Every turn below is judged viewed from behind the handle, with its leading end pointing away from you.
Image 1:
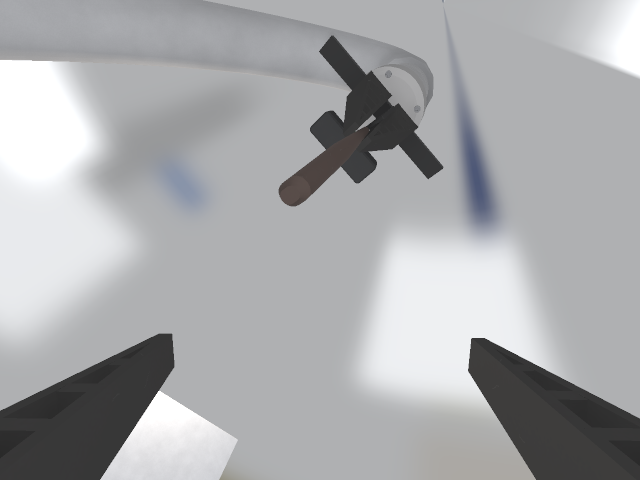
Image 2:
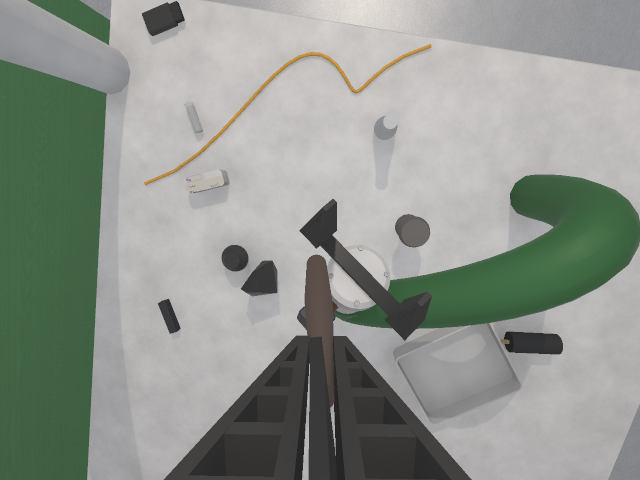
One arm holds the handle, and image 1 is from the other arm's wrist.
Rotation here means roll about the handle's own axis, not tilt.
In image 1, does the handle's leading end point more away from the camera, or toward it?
Toward
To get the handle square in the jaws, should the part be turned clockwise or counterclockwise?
Clockwise
